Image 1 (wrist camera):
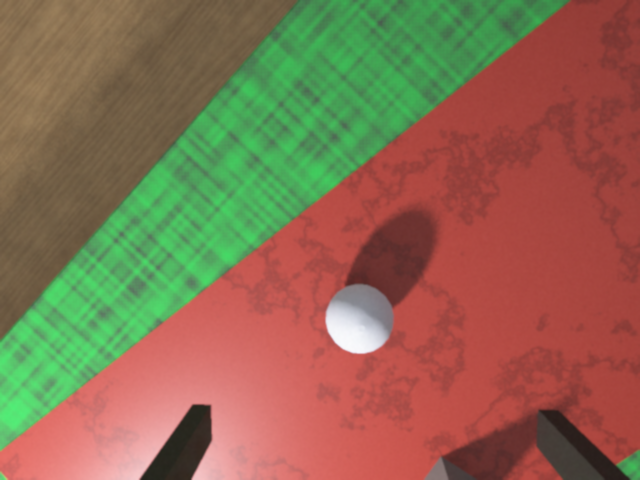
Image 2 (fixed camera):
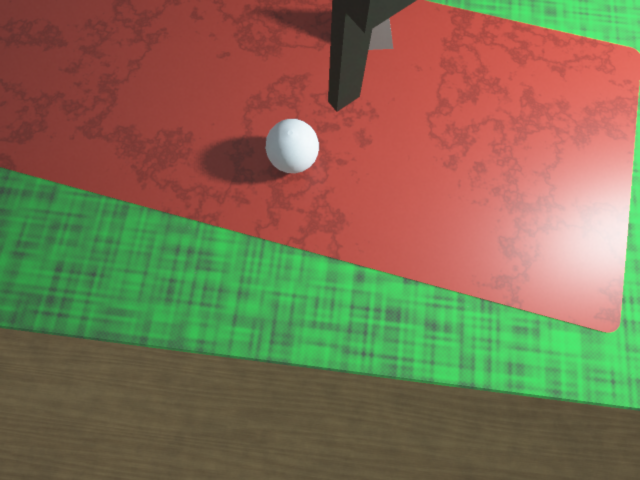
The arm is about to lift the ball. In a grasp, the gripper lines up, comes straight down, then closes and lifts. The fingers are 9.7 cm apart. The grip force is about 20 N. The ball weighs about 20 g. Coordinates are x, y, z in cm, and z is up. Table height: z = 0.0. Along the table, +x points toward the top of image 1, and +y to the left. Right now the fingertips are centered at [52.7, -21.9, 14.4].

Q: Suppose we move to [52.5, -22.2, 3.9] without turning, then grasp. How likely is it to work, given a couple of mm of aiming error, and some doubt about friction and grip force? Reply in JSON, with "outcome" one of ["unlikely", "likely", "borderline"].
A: {"outcome": "unlikely"}
